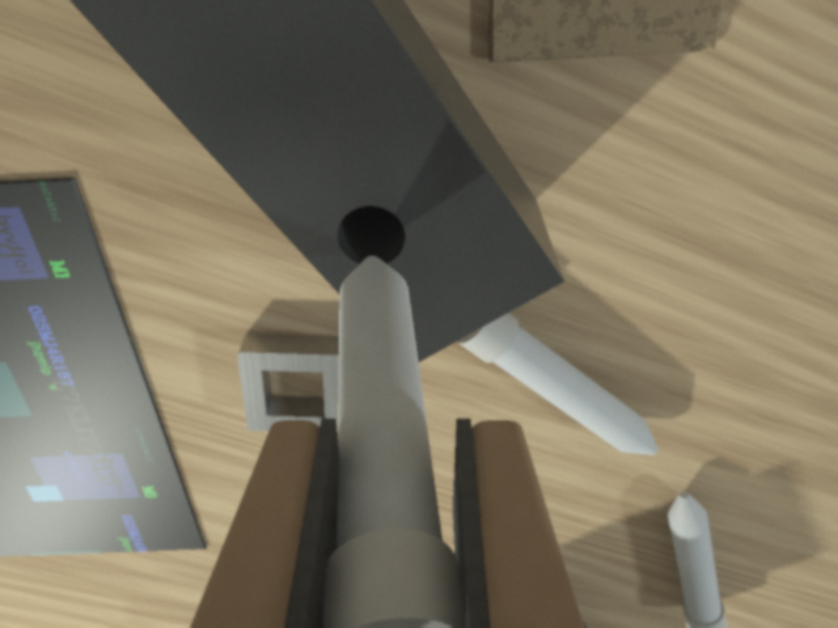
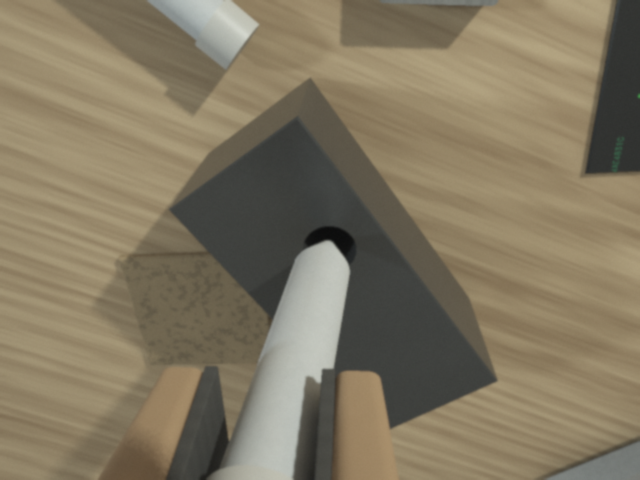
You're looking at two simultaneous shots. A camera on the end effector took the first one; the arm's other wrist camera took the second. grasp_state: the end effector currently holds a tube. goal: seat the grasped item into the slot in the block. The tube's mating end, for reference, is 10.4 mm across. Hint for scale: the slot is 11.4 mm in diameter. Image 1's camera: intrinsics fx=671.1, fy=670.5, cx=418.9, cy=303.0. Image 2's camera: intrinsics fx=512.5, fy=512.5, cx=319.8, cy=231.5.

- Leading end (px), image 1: x=372, y=263
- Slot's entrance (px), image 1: x=371, y=236
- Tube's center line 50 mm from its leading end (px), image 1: x=387, y=514
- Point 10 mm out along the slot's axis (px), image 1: x=367, y=267
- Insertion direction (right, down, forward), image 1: [0.00, -0.55, 0.84]
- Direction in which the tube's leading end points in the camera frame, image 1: [-0.09, -0.56, 0.82]
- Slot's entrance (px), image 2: x=329, y=249
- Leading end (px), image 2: x=327, y=246
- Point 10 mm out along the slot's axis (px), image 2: x=327, y=275
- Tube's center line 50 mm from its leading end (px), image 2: x=272, y=454
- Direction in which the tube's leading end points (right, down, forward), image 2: [0.14, -0.45, 0.88]
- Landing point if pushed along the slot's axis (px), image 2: x=328, y=237
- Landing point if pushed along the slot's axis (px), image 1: x=373, y=252

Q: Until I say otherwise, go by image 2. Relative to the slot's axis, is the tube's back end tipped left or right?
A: Left

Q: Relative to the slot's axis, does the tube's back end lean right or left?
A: Left

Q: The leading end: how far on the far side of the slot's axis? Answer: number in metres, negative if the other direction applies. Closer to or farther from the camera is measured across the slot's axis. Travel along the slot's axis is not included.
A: -0.003

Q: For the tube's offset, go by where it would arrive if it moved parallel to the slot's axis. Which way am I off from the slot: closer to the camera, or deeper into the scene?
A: Closer to the camera.

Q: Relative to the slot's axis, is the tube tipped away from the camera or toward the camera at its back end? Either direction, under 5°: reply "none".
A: none

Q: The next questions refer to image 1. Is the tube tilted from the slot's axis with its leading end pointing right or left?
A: Left

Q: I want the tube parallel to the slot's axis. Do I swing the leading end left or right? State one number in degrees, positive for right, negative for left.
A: +5.3
